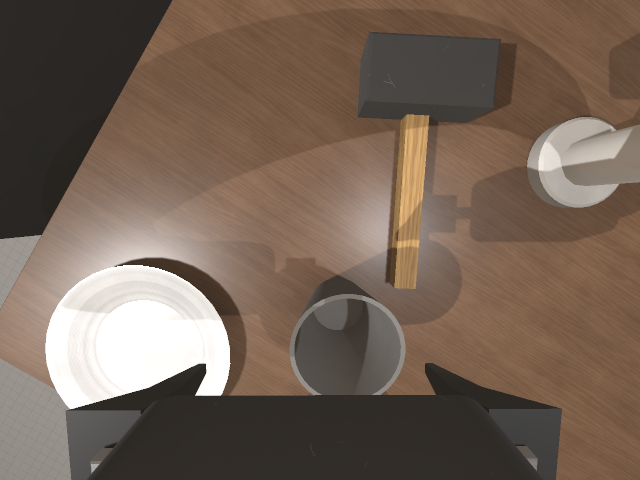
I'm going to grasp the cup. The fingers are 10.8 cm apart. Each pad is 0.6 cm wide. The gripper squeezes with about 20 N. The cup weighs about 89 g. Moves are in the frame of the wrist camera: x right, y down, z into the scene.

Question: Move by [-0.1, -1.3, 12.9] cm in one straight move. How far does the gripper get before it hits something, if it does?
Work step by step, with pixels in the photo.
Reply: Path of the gripper's tip: [316, 367] to [316, 295]
Height above the table: 19.0 cm to 6.1 cm
After 8.0 cm, a finger hits the cup at [389, 310].
Answer: About 8.0 cm
